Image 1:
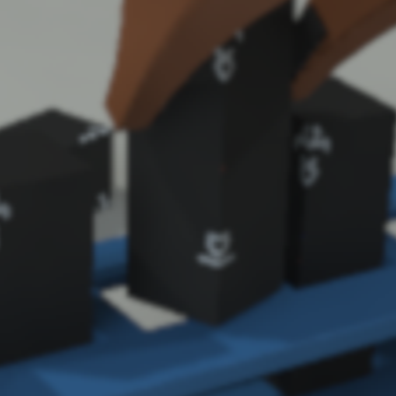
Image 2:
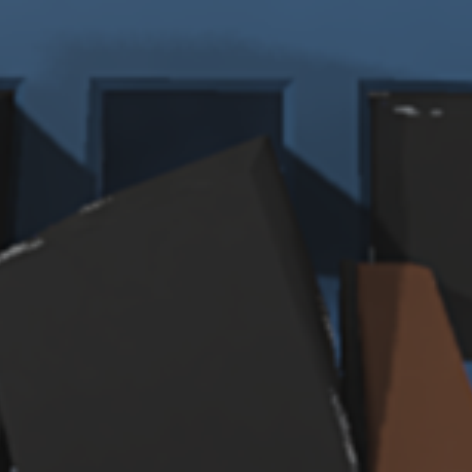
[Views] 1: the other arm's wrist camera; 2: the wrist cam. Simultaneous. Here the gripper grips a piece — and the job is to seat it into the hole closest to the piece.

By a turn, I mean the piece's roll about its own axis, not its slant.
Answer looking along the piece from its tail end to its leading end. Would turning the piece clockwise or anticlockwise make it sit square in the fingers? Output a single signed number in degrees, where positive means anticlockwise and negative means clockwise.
-21
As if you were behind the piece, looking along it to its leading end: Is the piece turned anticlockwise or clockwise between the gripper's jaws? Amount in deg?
anticlockwise, 21°
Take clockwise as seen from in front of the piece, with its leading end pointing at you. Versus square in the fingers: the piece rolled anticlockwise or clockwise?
clockwise
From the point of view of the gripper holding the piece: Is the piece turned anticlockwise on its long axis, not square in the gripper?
yes
